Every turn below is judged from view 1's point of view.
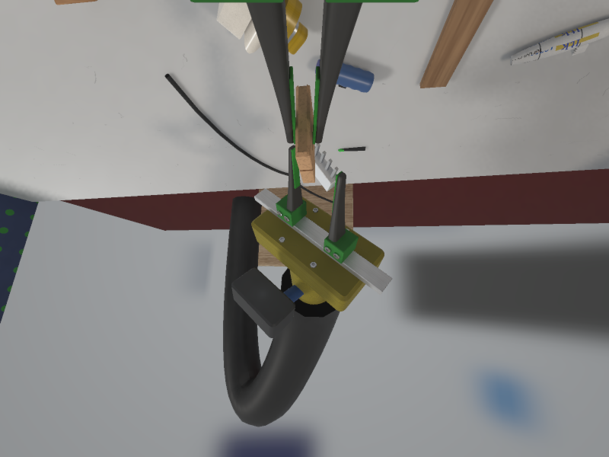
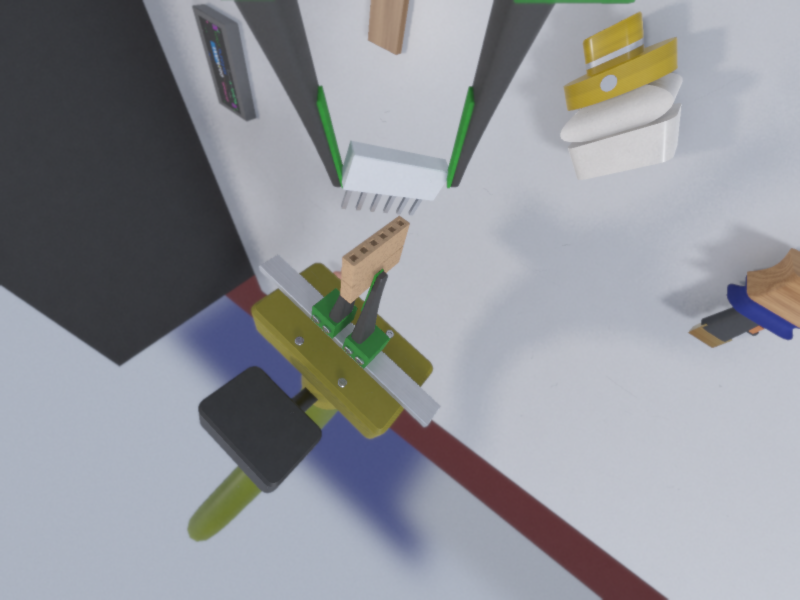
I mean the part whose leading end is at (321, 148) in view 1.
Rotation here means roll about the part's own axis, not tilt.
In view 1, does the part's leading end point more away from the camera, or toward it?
toward
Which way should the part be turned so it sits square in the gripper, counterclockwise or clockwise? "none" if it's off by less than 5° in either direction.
counterclockwise
